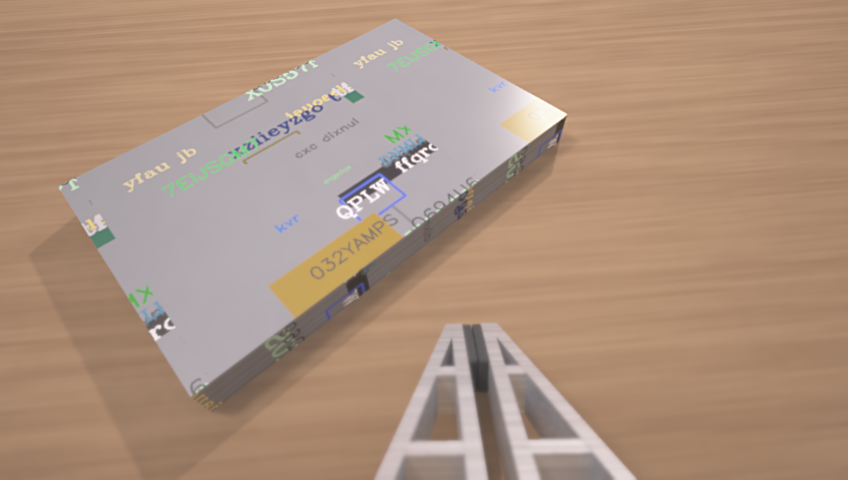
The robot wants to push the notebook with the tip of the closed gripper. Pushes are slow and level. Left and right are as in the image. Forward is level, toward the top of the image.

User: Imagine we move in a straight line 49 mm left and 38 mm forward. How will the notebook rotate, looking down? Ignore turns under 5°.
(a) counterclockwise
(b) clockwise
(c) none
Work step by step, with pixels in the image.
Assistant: The push goes from (471, 338) to (303, 223).
In the image, it goes mostly left.
The center of mass is at (328, 161).
The push's line passes below the center of mass.
Pushing left, below the center of mass, turns it clockwise.
Answer: b

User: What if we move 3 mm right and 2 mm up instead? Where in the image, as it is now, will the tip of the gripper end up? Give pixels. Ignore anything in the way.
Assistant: (482, 334)
